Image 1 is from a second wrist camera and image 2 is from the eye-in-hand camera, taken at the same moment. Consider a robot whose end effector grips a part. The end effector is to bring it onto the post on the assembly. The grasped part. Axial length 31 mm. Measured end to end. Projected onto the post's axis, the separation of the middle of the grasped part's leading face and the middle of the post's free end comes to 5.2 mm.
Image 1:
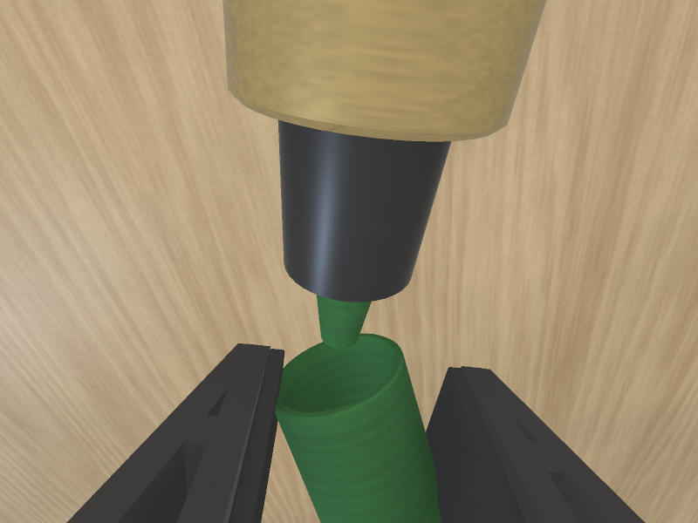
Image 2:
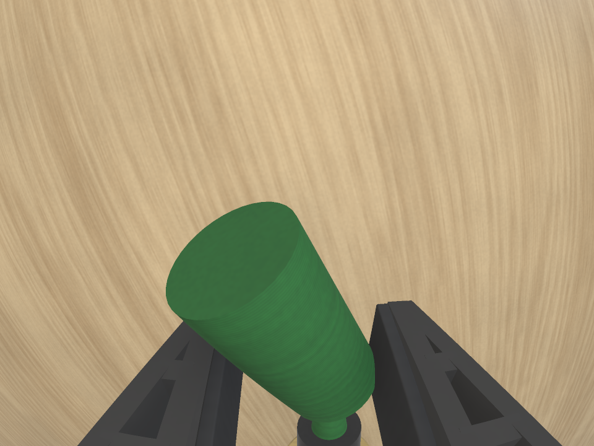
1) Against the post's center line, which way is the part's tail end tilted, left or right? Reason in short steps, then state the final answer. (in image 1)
Leading end at (335, 368)
20 mm back along its center line: (379, 495)
If it were straight, that would be at (323, 464)
The difference has a component of 56.4 px right
At about 7.18 px/mm, that's 56.4 / 7.18 = 7.9 mm
Its tail end leans asin(7.9 / 20) = 23° that way, so its leading end points left
So: Right
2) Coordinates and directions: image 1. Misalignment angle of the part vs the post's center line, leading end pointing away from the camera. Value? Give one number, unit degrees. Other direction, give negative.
14
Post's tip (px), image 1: (339, 335)
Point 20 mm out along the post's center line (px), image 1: (326, 441)
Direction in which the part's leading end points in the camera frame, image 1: [-0.28, -0.92, -0.28]
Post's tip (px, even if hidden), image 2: (329, 395)
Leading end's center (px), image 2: (330, 376)
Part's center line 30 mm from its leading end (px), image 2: (232, 259)
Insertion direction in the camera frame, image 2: [0.05, 0.93, 0.36]
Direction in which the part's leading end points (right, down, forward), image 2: [0.41, 0.72, 0.56]
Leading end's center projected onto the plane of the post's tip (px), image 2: (330, 396)
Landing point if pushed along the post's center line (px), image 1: (339, 336)
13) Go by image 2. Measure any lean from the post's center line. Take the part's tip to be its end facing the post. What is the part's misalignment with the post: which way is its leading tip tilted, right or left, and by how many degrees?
Right, 20 degrees
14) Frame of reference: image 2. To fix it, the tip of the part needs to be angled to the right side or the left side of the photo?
It needs to be angled to the left side.
